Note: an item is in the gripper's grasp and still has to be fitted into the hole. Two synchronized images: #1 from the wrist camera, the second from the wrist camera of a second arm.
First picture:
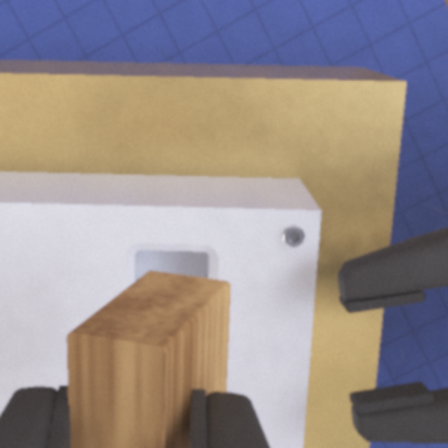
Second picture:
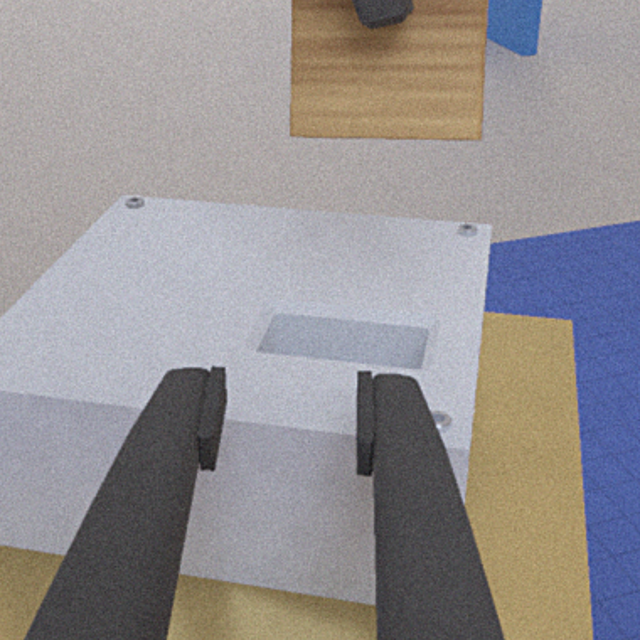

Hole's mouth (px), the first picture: [170, 322]
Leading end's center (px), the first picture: [186, 358]
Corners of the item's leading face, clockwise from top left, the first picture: [146, 269], [231, 281], [224, 443], [145, 427]
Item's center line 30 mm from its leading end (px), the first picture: [116, 435]
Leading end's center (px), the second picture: [388, 138]
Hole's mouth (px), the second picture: [344, 332]
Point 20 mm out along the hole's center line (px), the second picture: [345, 238]
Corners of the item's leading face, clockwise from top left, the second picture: [288, 136], [479, 139], [482, 140], [308, 138]
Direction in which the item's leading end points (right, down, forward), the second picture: [-0.02, 0.99, 0.14]
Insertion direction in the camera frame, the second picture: [0.01, 0.88, 0.48]
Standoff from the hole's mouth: 40.6 mm
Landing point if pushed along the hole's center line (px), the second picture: [380, 345]
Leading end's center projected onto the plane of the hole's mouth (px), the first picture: [185, 289]
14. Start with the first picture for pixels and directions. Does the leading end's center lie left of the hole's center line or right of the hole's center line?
Right
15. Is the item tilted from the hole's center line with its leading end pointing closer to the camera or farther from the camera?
Closer
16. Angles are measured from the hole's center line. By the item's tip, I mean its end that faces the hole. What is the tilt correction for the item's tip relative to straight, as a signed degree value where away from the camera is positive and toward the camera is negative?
+3°
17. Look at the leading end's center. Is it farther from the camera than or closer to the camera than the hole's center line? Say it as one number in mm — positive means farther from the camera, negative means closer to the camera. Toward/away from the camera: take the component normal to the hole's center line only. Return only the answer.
-7.5
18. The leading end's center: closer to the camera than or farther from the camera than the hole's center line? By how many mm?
Closer, 7.5 mm
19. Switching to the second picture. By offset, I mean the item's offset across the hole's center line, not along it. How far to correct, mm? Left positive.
7.0 mm
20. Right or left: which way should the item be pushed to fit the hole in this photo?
It should be pushed to the left.
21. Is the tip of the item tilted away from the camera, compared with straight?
No
